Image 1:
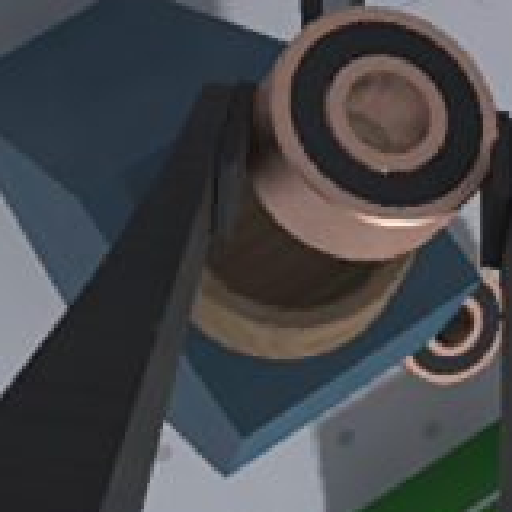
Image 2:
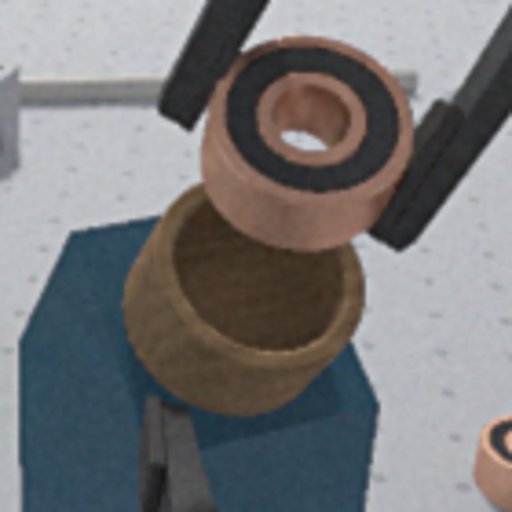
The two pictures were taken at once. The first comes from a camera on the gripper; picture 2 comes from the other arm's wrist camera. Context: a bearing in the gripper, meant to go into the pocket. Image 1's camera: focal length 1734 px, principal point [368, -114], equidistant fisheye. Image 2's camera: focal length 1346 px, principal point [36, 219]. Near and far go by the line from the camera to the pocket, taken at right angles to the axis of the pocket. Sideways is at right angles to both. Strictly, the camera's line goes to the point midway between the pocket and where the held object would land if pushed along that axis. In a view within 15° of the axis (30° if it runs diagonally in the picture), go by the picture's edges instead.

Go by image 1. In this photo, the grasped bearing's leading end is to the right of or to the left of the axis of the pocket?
Right
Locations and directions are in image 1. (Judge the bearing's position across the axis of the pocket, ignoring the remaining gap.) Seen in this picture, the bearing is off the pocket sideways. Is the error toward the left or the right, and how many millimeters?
Toward the right, 4 mm
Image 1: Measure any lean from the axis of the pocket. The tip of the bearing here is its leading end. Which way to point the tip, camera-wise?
Away from the camera.
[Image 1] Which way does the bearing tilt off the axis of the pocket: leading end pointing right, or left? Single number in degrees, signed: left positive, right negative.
9
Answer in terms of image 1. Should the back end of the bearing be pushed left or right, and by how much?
Left, 9°
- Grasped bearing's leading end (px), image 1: [354, 151]
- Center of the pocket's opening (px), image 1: [292, 204]
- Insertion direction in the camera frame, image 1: [-0.13, 0.45, 0.88]
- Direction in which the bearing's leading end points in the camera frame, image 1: [-0.32, 0.50, 0.80]
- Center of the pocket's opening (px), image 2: [262, 267]
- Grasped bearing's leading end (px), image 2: [296, 163]
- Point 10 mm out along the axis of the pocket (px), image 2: [294, 225]
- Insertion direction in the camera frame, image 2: [-0.21, 0.48, 0.85]
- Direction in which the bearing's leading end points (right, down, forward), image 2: [0.00, 0.48, 0.88]
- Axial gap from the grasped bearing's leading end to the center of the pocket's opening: 19 mm
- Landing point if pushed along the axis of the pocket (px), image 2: [234, 251]
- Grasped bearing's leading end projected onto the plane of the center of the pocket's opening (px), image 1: [329, 212]
